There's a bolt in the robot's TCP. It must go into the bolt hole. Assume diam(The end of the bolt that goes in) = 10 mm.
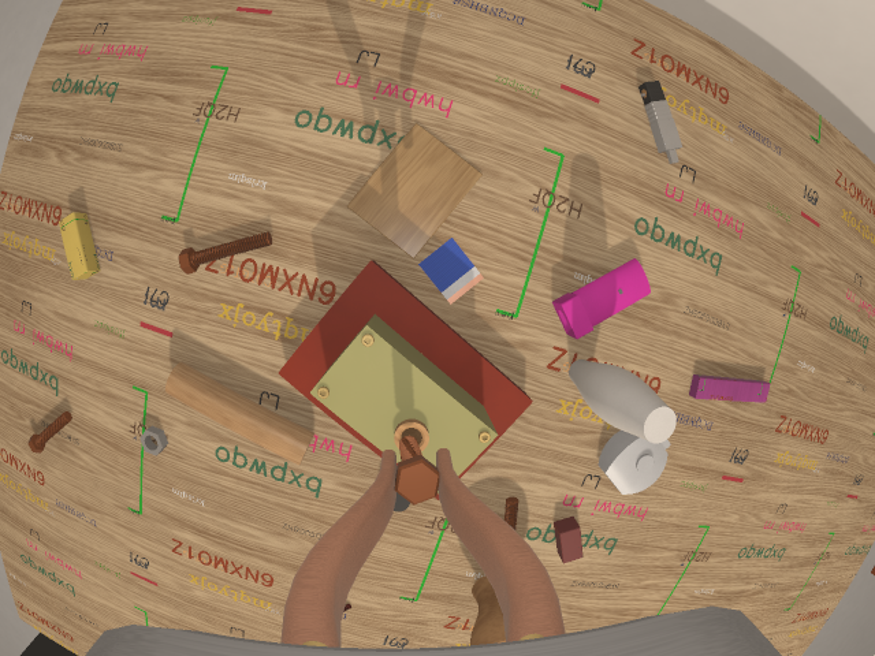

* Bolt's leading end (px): [408, 444]
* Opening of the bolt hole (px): [411, 438]
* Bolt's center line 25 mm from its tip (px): [411, 456]
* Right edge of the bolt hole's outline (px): [422, 438]
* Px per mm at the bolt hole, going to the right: 1.9
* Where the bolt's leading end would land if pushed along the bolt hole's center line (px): [408, 438]
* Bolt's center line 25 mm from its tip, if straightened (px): [408, 465]
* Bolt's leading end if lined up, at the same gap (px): [411, 444]
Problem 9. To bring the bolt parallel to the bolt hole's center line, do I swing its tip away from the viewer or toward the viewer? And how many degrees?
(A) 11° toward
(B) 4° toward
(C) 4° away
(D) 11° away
A
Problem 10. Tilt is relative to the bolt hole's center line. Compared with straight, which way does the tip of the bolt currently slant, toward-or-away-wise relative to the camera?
Away from the camera
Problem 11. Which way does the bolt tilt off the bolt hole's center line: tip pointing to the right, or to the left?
Left
